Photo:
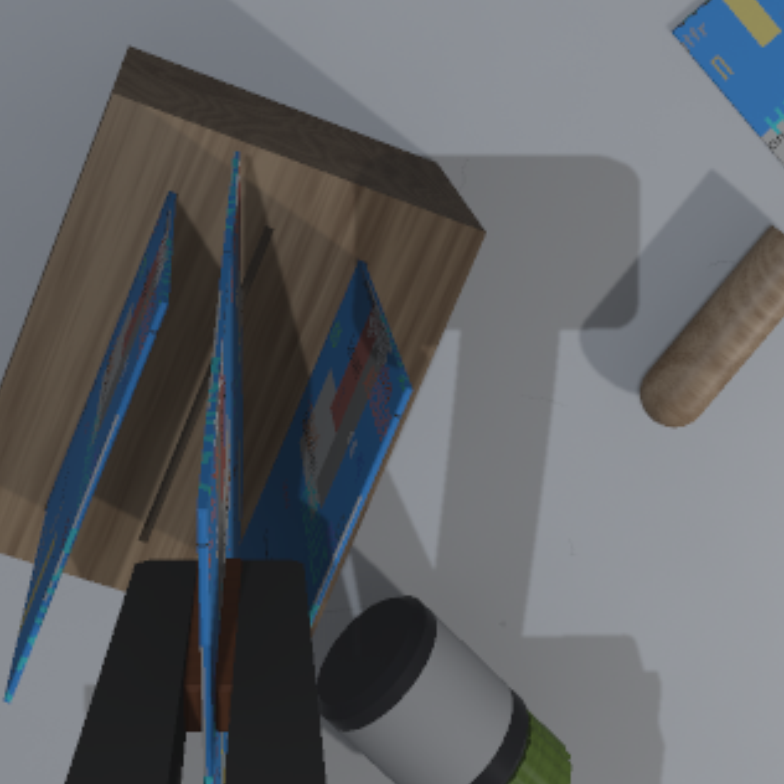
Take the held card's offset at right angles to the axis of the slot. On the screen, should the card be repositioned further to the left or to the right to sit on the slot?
It should be repositioned further to the left.

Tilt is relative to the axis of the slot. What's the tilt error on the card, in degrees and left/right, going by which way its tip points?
4° right

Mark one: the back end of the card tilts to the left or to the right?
left

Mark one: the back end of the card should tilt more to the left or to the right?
right

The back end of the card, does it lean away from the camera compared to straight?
Yes

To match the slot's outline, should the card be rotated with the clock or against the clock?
with

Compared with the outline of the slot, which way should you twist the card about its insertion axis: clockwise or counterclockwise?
Twist it clockwise.

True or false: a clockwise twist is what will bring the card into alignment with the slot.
True

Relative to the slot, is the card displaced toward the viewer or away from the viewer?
Toward the viewer

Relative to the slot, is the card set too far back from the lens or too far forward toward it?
Too far forward toward the lens, 12.8 mm.

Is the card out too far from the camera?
No
